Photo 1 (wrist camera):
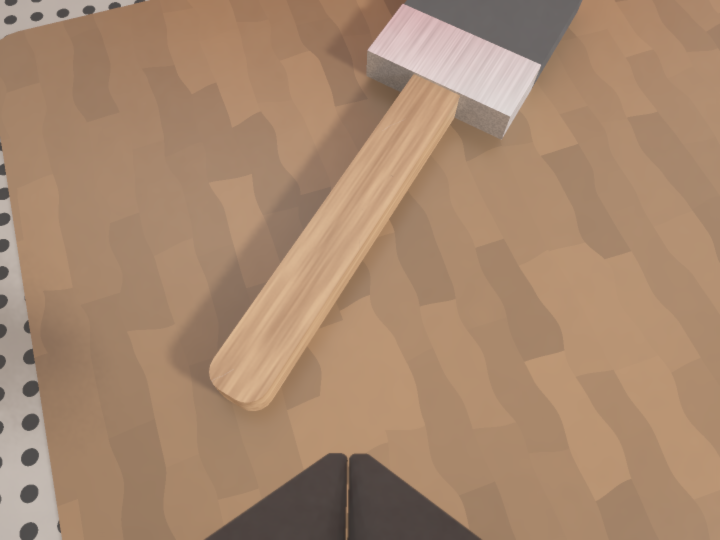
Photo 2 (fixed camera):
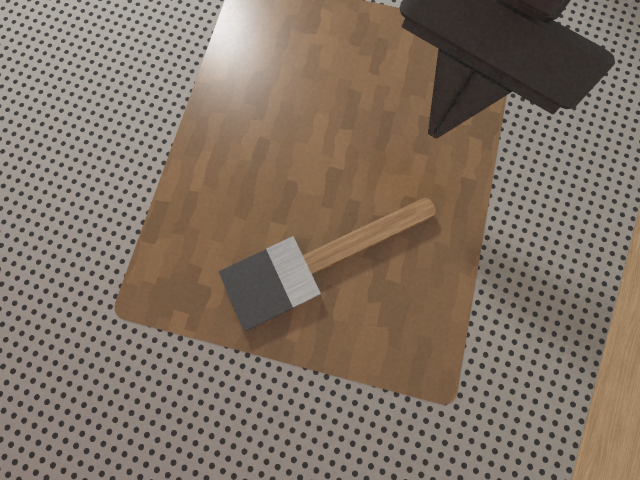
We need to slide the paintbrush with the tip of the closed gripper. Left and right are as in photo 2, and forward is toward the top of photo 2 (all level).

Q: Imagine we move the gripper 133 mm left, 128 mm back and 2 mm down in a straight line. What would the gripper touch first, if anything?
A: Nothing
